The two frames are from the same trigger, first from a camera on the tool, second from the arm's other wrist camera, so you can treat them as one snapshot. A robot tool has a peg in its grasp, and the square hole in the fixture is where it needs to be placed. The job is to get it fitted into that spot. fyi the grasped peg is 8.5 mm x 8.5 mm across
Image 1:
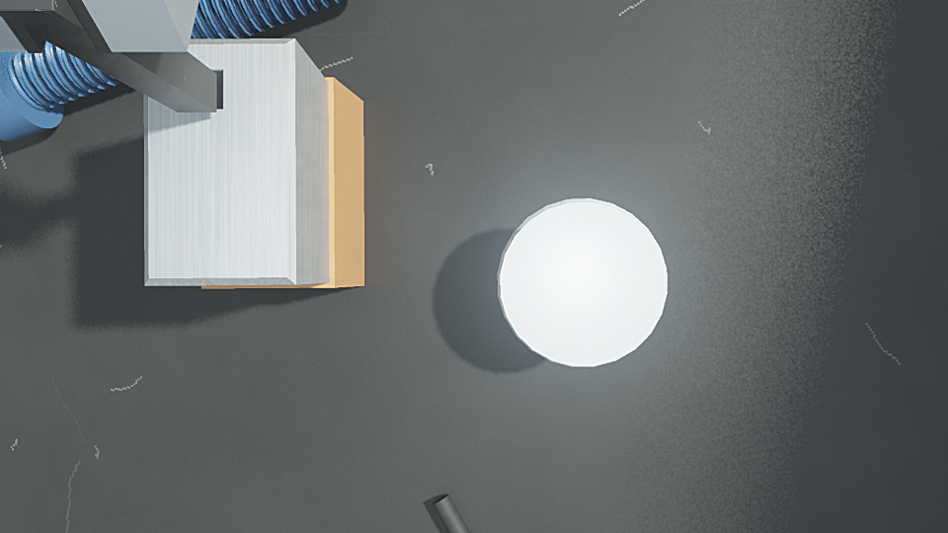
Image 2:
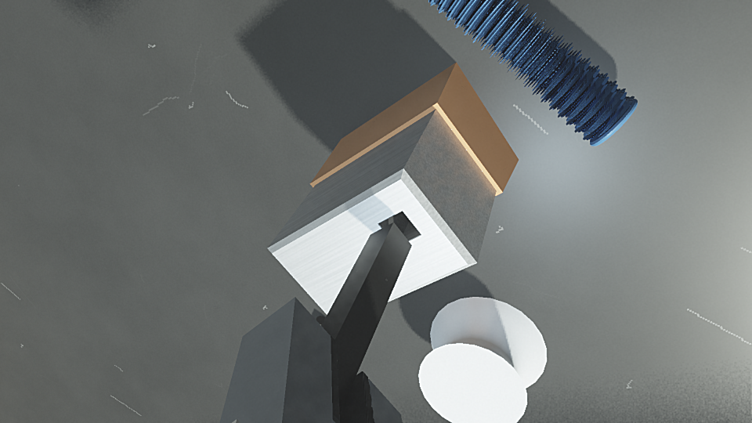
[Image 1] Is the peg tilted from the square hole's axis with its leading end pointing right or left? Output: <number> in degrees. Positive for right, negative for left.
0
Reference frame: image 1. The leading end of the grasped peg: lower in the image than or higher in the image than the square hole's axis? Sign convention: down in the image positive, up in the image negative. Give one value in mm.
1.8
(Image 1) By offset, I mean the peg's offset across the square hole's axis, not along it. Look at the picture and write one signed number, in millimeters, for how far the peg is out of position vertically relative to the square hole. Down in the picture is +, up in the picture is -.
+1.8 mm
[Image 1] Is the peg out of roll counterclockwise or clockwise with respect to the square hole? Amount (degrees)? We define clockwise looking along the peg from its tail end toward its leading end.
0°
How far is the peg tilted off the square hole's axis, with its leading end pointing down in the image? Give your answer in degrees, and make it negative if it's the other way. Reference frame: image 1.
0
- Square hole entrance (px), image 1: [203, 89]
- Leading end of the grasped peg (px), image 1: [197, 93]
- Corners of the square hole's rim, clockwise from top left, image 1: [183, 70], [222, 70], [222, 108], [183, 109]
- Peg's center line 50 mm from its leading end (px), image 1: [81, 18]
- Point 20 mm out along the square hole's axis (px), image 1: [167, 65]
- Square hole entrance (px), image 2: [399, 229]
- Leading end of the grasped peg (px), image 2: [391, 239]
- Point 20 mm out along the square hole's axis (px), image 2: [378, 273]
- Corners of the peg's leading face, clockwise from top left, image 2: [370, 233], [393, 221], [412, 245], [388, 256]
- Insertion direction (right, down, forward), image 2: [0.29, -0.53, 0.80]
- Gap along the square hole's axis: 3.7 mm
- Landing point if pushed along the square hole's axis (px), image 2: [394, 232]
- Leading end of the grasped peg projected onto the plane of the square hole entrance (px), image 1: [203, 97]
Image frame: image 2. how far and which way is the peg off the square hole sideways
0.8 mm left
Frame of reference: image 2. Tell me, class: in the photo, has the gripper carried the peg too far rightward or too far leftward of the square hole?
It has carried it too far leftward.
